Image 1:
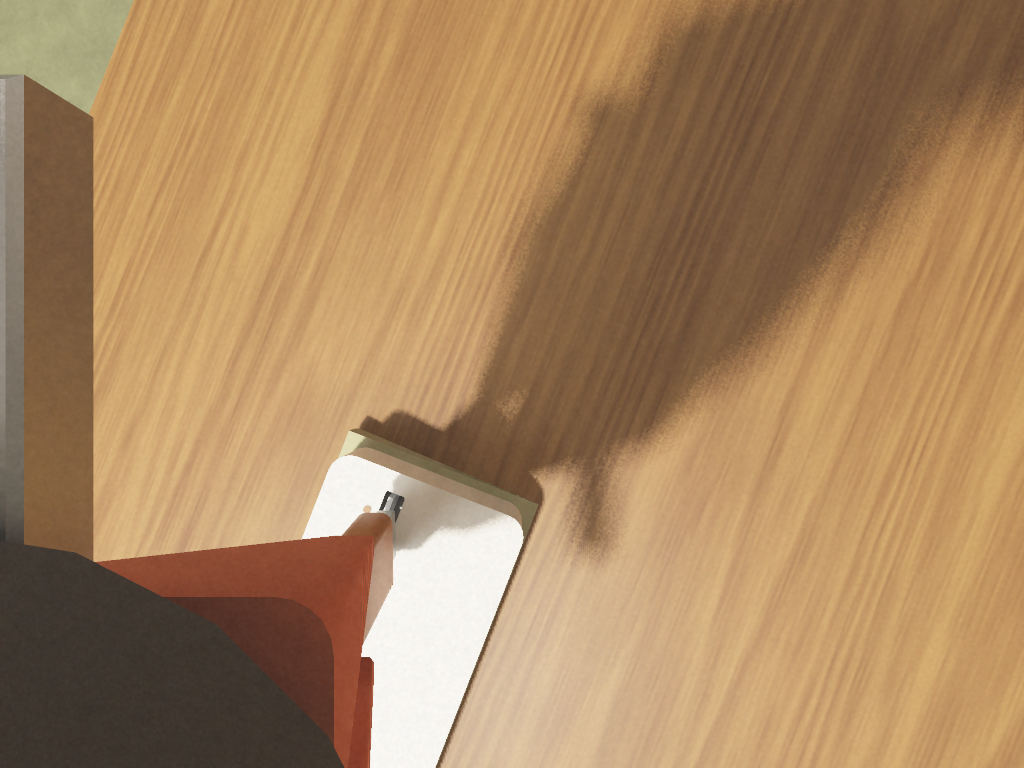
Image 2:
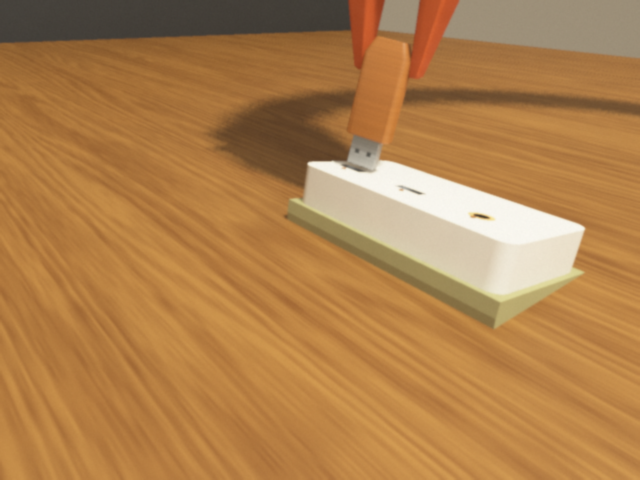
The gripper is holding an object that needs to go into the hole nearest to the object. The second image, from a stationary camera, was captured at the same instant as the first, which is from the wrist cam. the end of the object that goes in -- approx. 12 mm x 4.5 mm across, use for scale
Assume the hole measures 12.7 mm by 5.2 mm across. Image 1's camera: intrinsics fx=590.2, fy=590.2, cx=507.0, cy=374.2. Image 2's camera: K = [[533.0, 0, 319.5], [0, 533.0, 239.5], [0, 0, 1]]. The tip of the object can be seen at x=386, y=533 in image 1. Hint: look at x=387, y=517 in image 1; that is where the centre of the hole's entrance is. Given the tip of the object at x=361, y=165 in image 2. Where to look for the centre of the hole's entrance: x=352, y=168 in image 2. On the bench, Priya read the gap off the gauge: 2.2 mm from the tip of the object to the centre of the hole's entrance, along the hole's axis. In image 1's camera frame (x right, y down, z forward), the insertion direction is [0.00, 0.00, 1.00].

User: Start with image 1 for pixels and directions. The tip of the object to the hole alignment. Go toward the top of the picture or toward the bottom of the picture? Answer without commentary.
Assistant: Up

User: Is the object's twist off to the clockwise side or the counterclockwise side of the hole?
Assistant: counterclockwise

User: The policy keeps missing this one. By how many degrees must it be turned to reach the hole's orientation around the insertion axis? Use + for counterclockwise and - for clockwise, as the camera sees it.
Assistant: -21°

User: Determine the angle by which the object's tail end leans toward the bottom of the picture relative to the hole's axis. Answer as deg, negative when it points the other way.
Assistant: 5
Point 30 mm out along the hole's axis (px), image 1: x=357, y=552
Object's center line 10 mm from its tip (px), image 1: x=377, y=548
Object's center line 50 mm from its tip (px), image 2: x=393, y=41
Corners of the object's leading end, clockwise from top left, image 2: x=346, y=161, x=351, y=160, x=376, y=168, x=372, y=170
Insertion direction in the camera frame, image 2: [-0.15, 0.93, 0.33]
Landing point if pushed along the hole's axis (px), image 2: x=360, y=170
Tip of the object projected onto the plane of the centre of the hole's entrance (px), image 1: x=388, y=531
